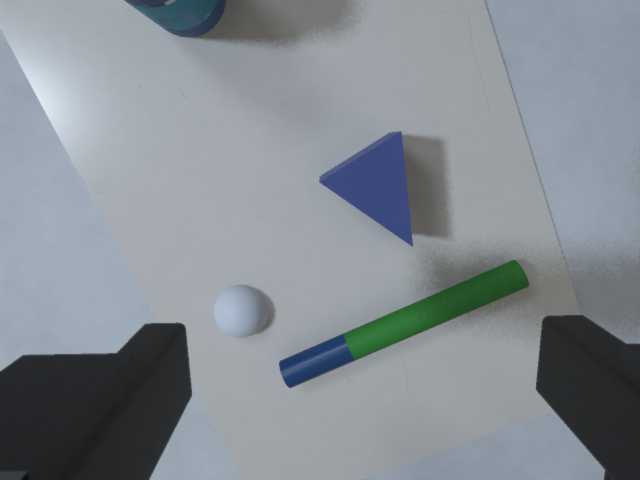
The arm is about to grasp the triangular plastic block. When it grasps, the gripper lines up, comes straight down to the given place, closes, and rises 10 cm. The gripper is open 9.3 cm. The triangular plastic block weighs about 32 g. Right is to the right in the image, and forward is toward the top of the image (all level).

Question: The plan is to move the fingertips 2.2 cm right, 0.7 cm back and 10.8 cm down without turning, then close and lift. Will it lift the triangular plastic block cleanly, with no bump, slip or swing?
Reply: No.

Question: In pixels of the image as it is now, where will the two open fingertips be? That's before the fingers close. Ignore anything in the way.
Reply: (295, 269) and (476, 265)

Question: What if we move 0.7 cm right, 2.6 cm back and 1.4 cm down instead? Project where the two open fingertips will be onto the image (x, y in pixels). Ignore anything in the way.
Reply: (231, 413) and (528, 408)

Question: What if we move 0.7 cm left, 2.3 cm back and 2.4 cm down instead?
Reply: (196, 388) and (474, 383)

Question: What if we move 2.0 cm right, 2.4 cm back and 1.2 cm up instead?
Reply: (262, 470) and (629, 464)

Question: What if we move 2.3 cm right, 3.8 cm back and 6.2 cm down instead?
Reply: (292, 369) and (511, 365)

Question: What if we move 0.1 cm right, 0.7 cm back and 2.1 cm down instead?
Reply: (214, 347) and (505, 341)

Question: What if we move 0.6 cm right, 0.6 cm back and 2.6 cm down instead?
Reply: (232, 339) and (514, 333)

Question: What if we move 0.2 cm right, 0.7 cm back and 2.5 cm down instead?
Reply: (219, 341) and (502, 336)

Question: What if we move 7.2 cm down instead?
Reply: (239, 278) and (455, 273)
